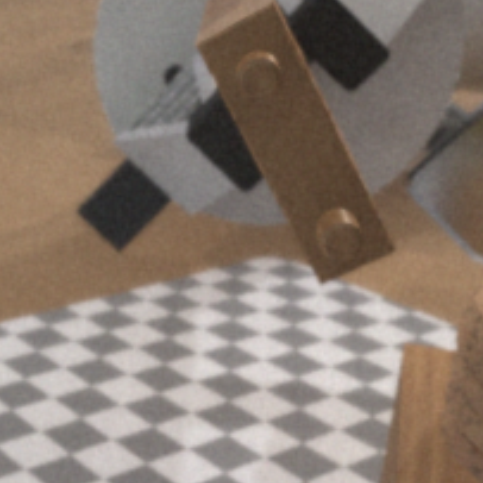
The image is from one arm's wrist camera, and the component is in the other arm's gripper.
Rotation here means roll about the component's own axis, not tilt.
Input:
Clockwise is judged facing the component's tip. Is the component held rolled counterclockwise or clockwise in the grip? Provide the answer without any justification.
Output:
clockwise
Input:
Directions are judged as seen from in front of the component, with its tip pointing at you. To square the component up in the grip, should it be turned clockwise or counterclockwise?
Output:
counterclockwise
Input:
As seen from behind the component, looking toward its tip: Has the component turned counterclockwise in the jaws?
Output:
yes
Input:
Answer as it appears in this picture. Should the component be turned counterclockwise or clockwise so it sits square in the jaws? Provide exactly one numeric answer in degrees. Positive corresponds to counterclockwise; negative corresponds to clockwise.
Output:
18.1
